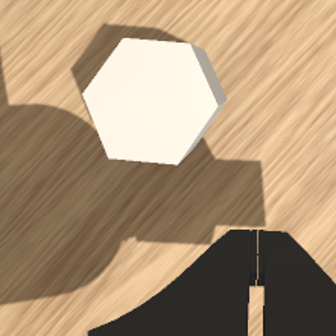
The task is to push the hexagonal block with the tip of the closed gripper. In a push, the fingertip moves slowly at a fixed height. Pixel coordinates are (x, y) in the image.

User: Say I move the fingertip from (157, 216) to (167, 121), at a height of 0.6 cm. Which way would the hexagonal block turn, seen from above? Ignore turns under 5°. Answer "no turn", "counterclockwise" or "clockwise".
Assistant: no turn
